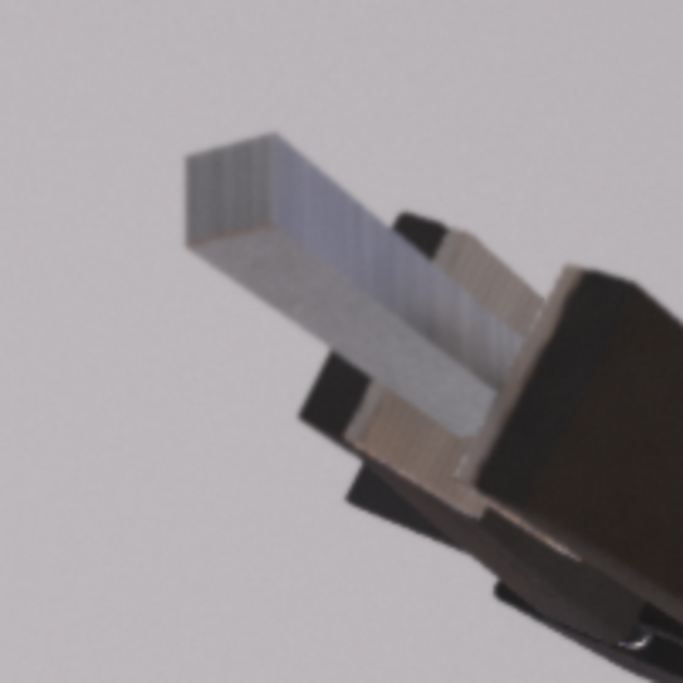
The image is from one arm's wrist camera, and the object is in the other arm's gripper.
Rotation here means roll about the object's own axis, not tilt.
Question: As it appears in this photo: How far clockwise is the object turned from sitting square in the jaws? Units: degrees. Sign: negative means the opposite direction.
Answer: -30

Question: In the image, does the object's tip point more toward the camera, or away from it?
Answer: toward

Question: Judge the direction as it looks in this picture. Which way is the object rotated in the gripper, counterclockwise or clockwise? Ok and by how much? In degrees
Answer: 30° counterclockwise
